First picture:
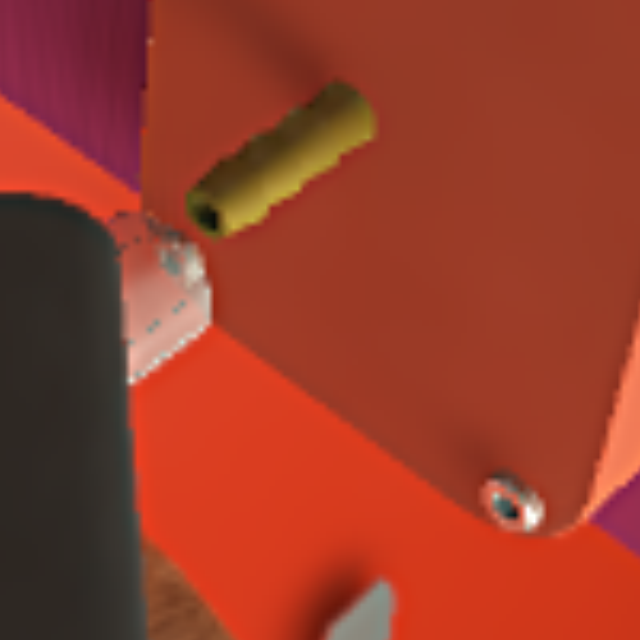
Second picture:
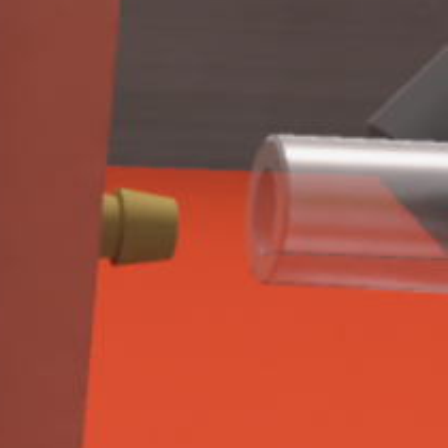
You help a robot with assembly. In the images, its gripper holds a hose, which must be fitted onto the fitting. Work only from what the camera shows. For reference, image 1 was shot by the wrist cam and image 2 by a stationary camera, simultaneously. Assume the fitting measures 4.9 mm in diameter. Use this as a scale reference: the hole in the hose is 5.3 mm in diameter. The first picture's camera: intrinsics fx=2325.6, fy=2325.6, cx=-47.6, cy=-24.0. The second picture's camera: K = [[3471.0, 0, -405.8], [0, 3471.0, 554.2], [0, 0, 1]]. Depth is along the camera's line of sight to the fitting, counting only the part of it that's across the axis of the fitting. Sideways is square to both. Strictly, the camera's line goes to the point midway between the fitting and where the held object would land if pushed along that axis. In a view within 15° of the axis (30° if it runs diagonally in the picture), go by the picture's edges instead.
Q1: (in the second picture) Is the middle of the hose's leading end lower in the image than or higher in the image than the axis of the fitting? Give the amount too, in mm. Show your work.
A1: Leading end at [264, 210], fitting at [171, 229]
Gap along the axis ≈ 5.8 mm
Pushed straight on, it lands at [172, 206]
Its miss has a component of 23.6 px toward the top of the picture
Scale that way ≈ 16.15 px/mm
Offset = 23.6 / 16.15 = 1.5 mm
So: higher, 1.5 mm

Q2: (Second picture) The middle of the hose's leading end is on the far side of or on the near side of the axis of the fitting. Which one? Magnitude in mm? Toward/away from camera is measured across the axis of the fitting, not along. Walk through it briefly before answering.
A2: The second picture: leading end at [264, 210], fitting at [171, 229]
The first picture: leading end at [161, 270], fitting at [205, 214]
Let g be the gap along the axis, d the offset away from the second picture's camera, and s the offset downward in the second picture
s ≈ -1.5 mm
In the second picture it looks 5.7 mm out along the axis: 0.97 g - 0.23 d = 5.7
In the first picture it looks 4.5 mm out along the axis: 0.83 g + 0.5 d + 0.23 s = 4.5
Solving: g = 5.9 mm, d = 0.0 mm
So: 0.0 mm

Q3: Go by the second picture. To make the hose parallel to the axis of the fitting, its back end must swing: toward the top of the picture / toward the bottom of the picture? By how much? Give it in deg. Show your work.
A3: Leading end at [264, 210]
10 mm back along its center line: [421, 216]
If it were straight, that would be at [421, 216]
The difference has a component of 0.0 px toward the top of the picture
At about 16.08 px/mm, that's 0.0 / 16.08 = 0.0 mm
Its back end leans asin(0.0 / 10) = 0° that way
So: 0°

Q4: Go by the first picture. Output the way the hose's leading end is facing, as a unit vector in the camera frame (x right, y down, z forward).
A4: [0.73, -0.43, 0.52]

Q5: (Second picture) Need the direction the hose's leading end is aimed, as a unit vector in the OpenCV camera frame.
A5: [-1.00, -0.04, -0.08]

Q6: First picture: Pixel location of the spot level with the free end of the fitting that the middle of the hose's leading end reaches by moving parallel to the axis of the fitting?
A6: [221, 226]
